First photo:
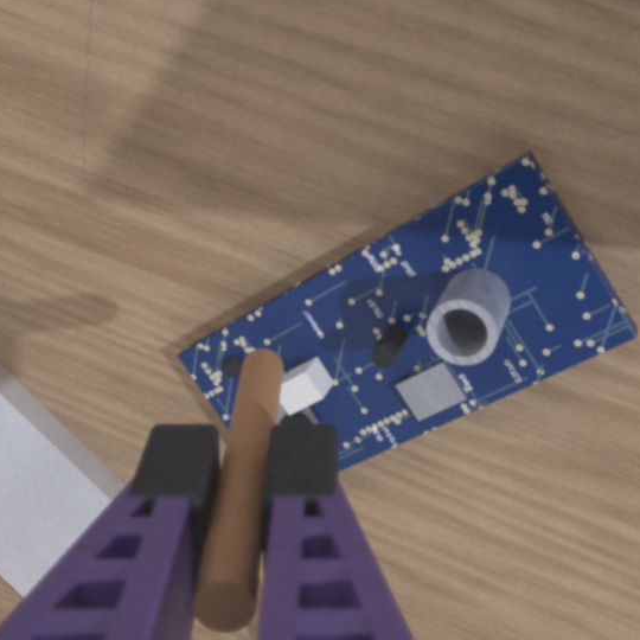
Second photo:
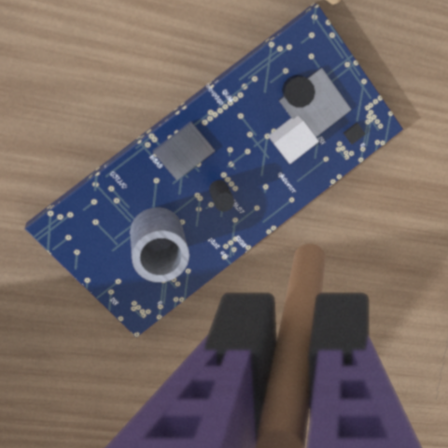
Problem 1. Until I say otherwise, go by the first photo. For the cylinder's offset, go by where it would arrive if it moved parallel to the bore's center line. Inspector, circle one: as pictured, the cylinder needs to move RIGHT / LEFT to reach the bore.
Right
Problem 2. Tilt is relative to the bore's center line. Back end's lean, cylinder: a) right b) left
a
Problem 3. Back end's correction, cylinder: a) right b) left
b
